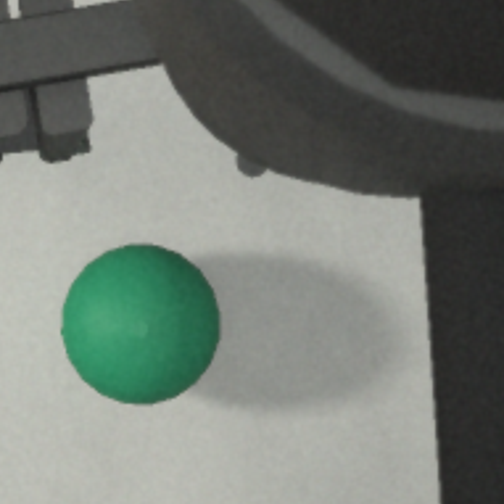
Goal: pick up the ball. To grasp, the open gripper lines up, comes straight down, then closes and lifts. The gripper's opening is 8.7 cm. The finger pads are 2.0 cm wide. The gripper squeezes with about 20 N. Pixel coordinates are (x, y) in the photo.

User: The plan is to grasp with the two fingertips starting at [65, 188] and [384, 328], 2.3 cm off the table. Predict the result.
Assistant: A finger catches its edge, and pushes it aside.
